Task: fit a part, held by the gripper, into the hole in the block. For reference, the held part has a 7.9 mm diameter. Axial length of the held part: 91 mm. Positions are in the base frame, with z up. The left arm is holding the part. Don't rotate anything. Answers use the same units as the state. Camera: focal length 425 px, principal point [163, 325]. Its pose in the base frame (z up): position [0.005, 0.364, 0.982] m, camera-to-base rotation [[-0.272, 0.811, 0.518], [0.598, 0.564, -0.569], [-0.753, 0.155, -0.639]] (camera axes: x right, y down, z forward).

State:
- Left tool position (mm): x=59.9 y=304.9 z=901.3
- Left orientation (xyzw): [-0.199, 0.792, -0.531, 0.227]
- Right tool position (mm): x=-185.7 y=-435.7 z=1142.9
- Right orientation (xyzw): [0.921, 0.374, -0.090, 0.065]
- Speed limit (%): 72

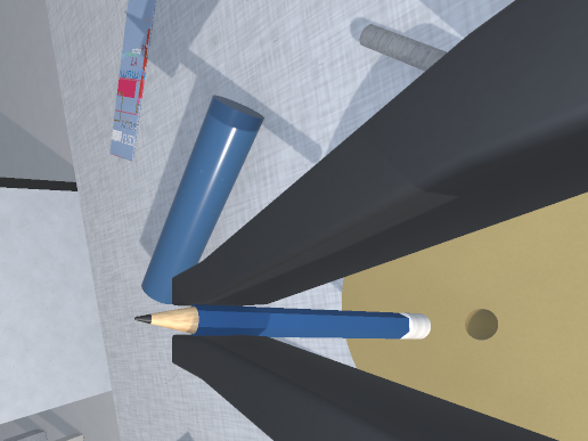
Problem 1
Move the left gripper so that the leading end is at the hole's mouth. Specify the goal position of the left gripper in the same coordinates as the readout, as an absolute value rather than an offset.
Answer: x=53.5 y=315.9 z=891.2

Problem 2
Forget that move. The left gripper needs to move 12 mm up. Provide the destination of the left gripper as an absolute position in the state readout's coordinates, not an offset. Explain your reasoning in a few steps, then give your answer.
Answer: Now at x=59.9 y=304.9 z=901.3
Move by x=0.0 y=0.0 z=12.0
x: 59.9 + 0.0 = 59.9
y: 304.9 + 0.0 = 304.9
z: 901.3 + 12.0 = 913.3
Final answer: x=59.9 y=304.9 z=913.3
